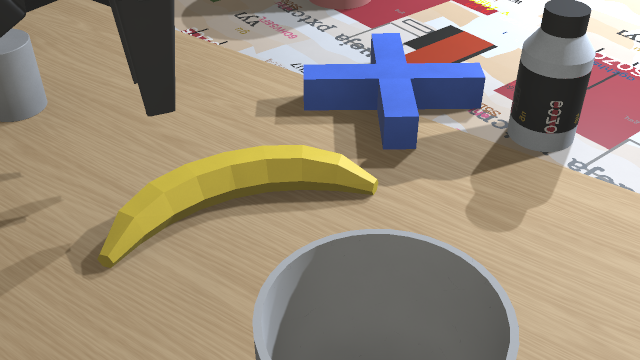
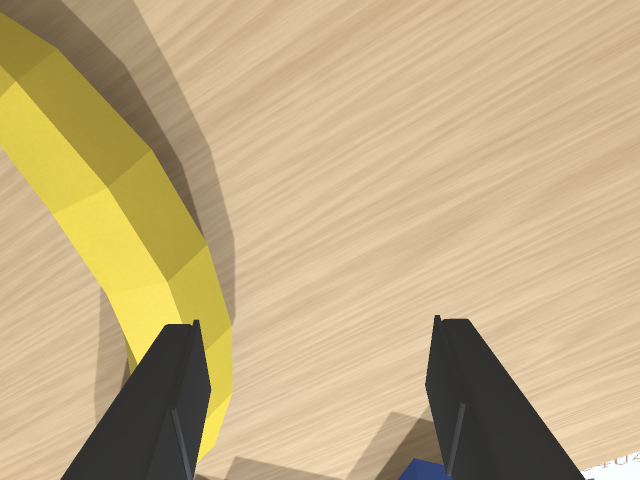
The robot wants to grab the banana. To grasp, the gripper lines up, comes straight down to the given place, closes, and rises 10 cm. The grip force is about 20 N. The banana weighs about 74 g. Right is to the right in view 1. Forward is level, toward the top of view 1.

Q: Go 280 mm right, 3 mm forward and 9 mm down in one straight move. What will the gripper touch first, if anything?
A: The bottle
